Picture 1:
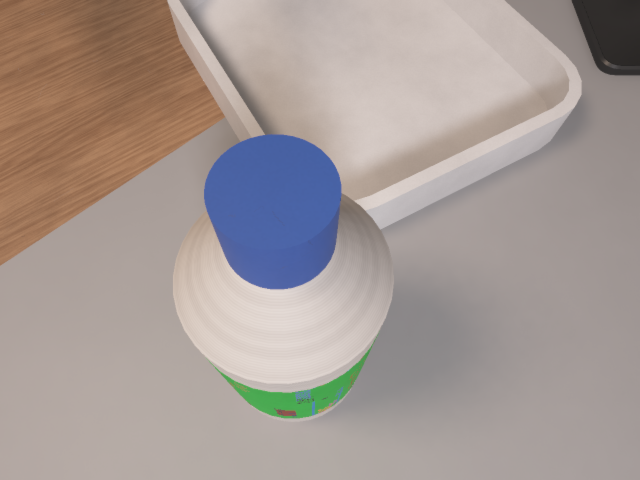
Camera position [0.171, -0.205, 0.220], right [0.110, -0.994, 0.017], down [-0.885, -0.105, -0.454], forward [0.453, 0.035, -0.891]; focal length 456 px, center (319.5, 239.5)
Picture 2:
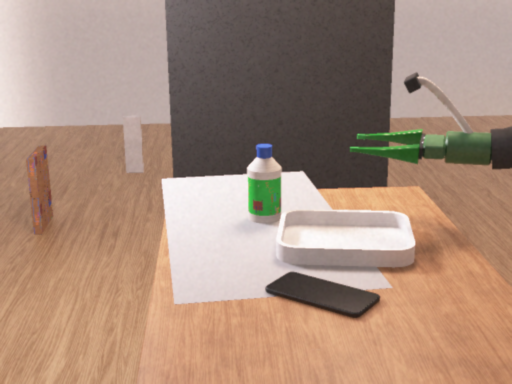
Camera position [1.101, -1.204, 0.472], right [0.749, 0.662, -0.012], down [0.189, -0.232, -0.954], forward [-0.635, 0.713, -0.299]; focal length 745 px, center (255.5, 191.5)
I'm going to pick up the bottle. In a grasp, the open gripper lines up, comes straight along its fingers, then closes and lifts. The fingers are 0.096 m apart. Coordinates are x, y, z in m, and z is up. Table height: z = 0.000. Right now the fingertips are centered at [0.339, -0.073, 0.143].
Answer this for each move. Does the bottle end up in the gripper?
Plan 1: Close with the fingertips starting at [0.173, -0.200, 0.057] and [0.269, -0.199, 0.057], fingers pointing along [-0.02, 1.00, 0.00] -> Yes.
